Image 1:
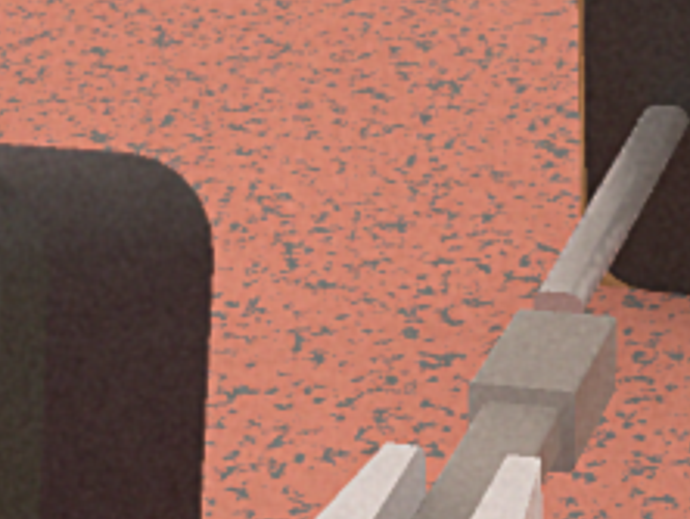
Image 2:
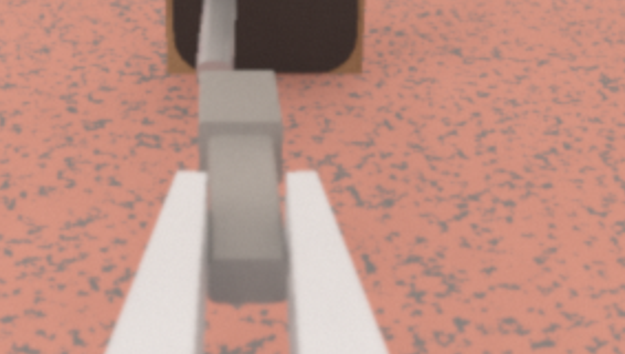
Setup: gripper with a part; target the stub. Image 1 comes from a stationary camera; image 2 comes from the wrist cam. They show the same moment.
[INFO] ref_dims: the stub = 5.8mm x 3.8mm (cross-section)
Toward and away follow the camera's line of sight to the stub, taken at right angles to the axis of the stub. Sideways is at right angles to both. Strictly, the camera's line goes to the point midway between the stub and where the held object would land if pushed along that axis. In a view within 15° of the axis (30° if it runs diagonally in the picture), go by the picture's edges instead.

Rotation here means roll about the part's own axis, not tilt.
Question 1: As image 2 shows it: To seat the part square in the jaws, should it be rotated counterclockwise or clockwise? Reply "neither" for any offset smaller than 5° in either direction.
neither
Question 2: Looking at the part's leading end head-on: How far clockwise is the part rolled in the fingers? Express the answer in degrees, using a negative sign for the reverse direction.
-1
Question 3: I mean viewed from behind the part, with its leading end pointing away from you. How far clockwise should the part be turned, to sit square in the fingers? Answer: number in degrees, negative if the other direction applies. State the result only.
-1
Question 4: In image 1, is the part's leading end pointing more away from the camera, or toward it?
away
